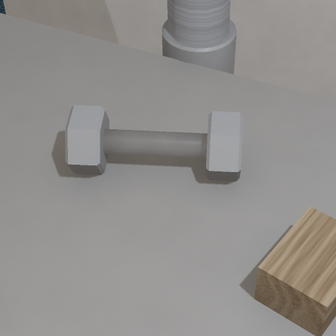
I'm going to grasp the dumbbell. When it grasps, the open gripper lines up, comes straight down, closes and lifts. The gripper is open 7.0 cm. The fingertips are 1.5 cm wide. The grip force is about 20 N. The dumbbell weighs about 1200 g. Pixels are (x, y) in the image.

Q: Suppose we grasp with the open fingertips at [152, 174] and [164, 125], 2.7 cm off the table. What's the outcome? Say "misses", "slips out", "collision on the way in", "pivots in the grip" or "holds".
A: holds
